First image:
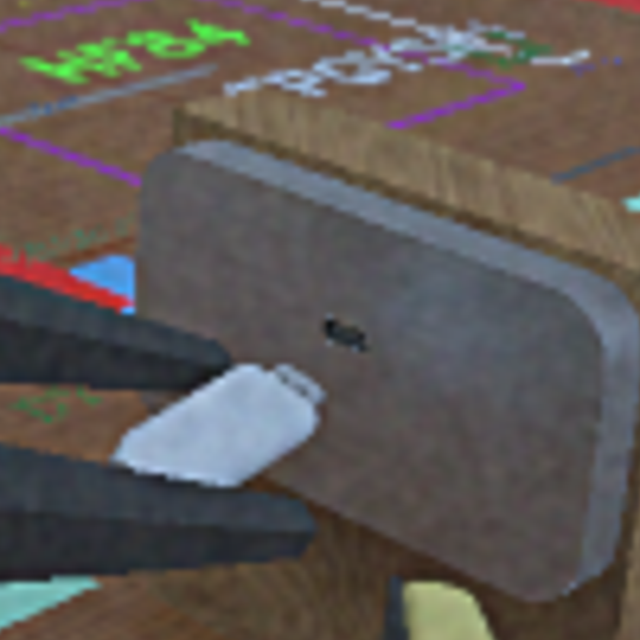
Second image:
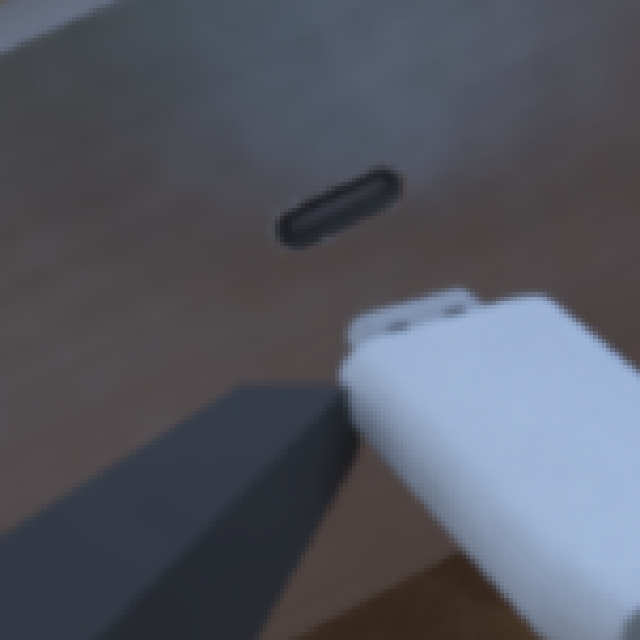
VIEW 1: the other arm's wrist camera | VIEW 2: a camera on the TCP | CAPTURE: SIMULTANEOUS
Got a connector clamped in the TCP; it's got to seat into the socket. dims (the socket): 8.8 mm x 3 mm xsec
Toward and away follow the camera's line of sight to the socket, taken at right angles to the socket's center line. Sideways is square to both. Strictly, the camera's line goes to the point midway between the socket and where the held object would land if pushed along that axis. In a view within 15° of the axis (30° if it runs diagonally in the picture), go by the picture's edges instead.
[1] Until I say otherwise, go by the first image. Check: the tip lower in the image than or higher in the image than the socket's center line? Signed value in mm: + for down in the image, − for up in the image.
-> 4.1
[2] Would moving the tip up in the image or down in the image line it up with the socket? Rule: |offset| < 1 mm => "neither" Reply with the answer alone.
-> up
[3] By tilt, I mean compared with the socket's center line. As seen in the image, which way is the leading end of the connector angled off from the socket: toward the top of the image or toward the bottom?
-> top
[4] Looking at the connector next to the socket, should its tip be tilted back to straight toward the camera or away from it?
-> Its tip should be tilted back toward the camera.
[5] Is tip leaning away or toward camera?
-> away
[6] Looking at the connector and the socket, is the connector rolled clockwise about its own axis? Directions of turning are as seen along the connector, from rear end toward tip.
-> yes
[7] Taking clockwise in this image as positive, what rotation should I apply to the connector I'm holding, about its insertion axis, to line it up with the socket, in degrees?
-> -19°
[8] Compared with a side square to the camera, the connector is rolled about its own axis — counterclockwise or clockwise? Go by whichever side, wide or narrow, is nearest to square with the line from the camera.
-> counterclockwise
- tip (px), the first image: (302, 383)
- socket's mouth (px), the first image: (346, 336)
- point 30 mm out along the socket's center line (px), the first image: (200, 390)
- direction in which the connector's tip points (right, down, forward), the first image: [0.56, -0.22, 0.80]
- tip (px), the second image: (410, 319)
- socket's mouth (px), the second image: (339, 208)
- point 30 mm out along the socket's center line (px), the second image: (423, 428)
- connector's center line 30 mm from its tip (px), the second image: (619, 520)
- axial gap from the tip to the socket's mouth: 10.3 mm
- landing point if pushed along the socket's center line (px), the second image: (383, 251)
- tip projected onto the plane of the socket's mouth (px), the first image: (349, 364)
